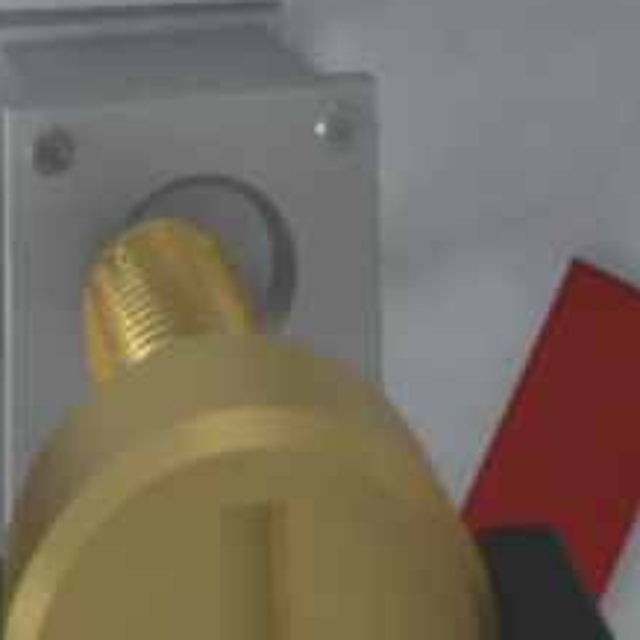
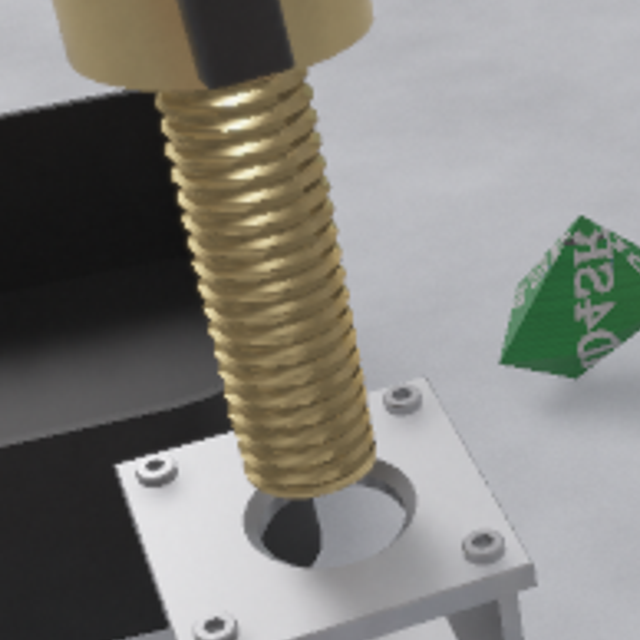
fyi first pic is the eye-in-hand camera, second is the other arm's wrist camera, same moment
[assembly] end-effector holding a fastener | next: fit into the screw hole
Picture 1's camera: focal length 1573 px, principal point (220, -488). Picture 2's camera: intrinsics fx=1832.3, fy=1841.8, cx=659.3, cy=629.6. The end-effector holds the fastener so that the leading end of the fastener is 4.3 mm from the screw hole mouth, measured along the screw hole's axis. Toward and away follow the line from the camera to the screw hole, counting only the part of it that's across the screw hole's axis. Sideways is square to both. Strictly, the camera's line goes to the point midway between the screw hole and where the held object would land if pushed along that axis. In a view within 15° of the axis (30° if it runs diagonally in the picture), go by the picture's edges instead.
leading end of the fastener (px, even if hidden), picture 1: (163, 299)
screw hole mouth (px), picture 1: (201, 278)
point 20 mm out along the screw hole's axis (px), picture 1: (240, 342)
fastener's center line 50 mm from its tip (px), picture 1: (210, 495)
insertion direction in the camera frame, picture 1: [-0.23, 0.10, 0.97]
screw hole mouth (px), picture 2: (330, 509)
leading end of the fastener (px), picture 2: (311, 464)
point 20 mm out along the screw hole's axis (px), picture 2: (305, 398)
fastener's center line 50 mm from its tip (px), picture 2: (243, 135)
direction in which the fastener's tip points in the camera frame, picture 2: [0.06, 0.79, 0.61]
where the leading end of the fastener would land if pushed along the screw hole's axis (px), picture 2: (316, 487)
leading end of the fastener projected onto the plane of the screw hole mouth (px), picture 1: (157, 286)
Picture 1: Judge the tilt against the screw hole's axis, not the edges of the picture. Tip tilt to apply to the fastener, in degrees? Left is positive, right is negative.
+5°
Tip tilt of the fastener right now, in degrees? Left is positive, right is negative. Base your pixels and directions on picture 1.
-5°
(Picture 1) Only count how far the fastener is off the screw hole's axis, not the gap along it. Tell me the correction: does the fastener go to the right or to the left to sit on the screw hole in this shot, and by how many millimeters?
To the right, 5.2 millimeters
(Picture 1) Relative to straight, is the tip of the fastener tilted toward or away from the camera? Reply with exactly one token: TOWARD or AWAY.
AWAY
